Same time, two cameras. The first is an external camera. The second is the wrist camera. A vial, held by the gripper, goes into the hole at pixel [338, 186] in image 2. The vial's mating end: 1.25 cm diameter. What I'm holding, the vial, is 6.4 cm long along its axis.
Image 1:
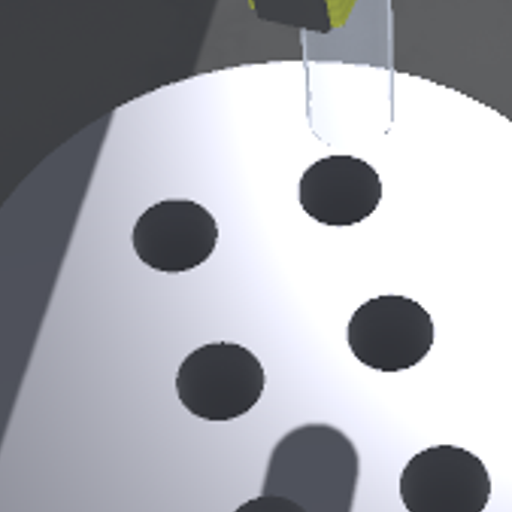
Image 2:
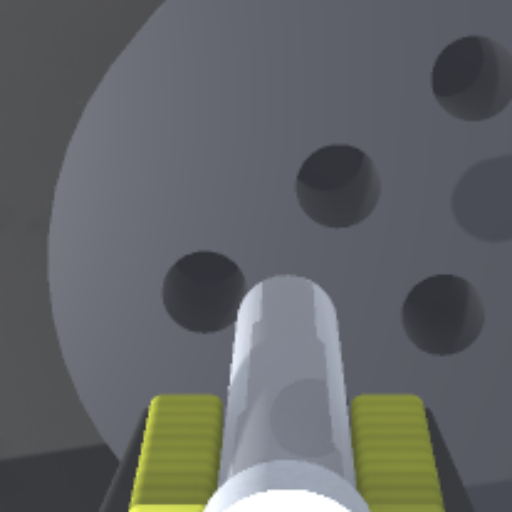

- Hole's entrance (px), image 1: (390, 332)
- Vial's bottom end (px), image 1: (350, 118)
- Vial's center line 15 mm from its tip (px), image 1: (347, 53)
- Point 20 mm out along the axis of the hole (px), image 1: (388, 261)
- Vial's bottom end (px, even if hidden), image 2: (286, 320)
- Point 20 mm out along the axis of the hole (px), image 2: (349, 215)
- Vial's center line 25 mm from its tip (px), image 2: (286, 395)
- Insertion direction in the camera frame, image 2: [-0.04, -0.15, 0.99]
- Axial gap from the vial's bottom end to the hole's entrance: 0.039 m
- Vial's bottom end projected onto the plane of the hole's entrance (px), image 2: (277, 244)
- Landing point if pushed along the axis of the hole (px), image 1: (357, 263)

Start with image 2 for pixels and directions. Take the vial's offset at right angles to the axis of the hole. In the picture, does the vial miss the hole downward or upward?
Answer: It misses downward in the picture.

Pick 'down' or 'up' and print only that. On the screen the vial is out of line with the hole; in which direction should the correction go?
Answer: up

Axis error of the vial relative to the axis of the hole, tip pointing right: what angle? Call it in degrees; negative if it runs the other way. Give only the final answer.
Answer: 2

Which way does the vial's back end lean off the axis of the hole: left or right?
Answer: Left

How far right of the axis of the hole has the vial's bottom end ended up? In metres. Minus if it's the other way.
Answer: -0.009

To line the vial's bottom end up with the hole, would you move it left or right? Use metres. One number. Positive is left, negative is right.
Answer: -0.009
